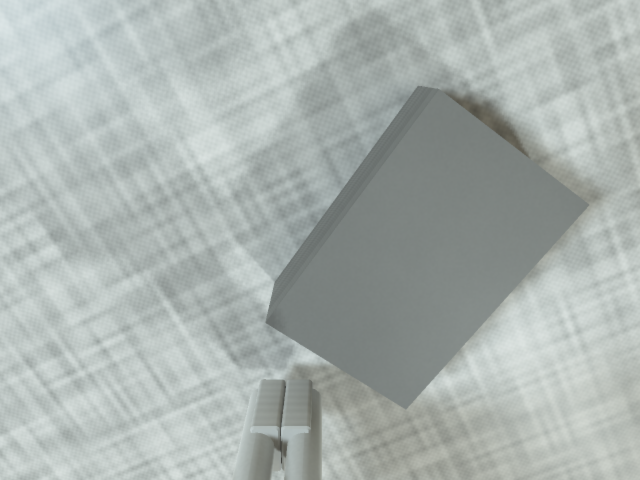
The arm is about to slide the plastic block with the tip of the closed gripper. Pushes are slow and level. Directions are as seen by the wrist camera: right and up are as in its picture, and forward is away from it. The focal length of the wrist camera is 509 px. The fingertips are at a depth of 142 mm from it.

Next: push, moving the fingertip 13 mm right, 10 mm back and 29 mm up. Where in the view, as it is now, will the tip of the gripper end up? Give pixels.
(333, 300)

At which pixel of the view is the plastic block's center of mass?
(411, 248)

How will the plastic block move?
It slides, and turns clockwise by about 10° (seen from above).

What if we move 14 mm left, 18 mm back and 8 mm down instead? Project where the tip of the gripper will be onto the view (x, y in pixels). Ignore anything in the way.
(222, 457)

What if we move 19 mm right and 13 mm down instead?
(355, 445)
